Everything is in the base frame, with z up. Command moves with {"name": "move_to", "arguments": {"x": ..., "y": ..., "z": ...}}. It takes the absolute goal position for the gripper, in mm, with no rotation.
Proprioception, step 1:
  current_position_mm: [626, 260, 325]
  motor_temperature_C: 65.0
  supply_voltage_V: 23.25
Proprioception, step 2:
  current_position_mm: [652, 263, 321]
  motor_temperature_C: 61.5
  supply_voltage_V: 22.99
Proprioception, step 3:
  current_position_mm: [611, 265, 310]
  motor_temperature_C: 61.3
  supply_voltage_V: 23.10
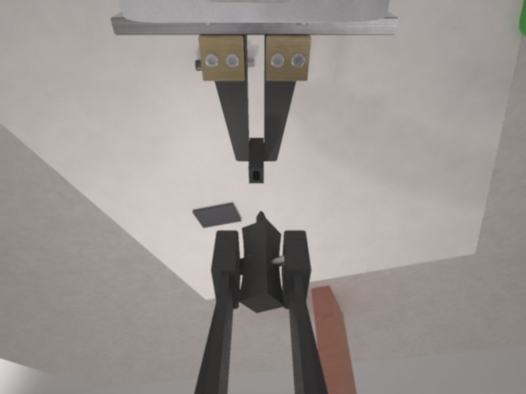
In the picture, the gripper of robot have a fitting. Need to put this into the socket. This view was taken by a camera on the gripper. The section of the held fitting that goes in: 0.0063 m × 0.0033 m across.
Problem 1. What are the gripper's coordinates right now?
[611, 265, 310]

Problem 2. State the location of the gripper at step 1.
[626, 260, 325]

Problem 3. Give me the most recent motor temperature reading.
61.3 C
